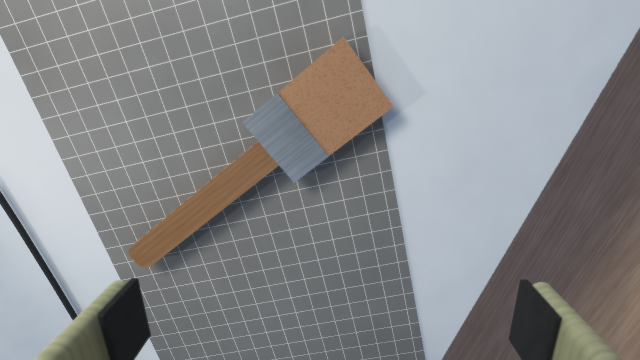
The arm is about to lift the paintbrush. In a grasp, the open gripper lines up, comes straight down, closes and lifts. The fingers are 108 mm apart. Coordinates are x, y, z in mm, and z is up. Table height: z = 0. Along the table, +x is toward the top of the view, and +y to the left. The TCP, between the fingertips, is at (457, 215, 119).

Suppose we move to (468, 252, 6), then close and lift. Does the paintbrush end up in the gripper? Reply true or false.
true

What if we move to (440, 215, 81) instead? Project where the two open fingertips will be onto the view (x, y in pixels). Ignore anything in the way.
(199, 278) and (459, 279)

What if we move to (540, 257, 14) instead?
(146, 34) and (355, 29)

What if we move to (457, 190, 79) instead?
(257, 242) and (527, 241)

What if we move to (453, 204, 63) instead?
(236, 232) and (476, 231)
